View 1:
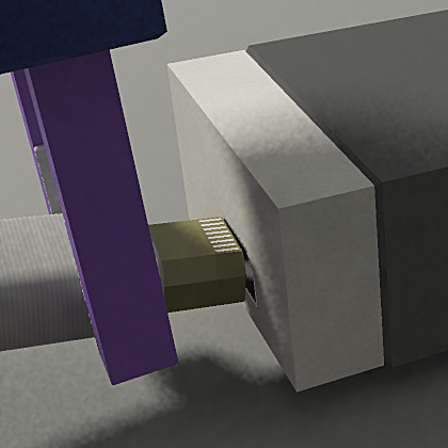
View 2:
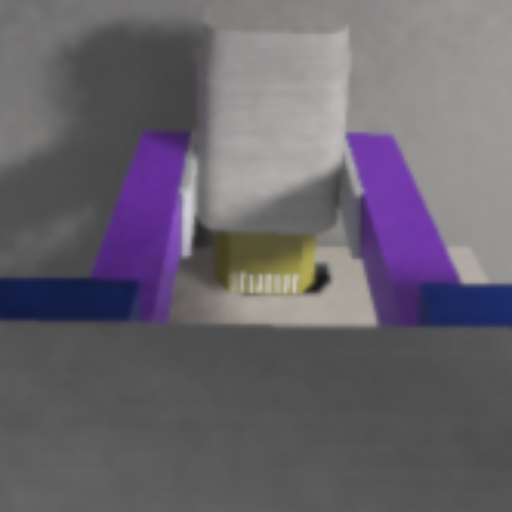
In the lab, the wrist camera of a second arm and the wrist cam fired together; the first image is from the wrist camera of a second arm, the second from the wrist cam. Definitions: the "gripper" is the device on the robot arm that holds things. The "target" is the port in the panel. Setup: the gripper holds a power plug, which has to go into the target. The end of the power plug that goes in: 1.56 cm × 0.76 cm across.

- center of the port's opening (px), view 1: (237, 256)
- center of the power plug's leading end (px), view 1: (231, 254)
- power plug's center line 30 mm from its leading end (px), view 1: (28, 280)
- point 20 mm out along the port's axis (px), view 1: (111, 288)
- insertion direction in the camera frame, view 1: [0.89, -0.23, 0.39]
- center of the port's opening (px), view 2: (279, 278)
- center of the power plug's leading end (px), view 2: (263, 278)
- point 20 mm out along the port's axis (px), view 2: (283, 163)
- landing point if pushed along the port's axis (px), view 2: (263, 287)
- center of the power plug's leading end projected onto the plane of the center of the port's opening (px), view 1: (241, 252)
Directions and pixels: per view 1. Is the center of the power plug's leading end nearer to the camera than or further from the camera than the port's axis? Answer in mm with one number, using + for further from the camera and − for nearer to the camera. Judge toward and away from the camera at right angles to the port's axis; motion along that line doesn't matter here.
-4
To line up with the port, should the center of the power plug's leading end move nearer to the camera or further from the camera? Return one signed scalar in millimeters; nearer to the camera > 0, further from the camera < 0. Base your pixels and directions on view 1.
-4
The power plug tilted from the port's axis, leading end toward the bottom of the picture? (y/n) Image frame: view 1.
yes
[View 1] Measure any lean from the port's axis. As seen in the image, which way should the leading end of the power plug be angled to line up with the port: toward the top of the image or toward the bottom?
top
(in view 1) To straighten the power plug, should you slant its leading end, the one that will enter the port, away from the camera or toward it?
toward
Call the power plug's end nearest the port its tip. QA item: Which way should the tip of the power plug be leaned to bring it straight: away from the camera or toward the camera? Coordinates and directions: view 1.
The tip should be leaned 3.6° toward the camera.
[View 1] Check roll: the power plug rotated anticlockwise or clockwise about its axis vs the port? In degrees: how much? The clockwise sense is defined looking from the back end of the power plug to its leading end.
clockwise, 2.5°
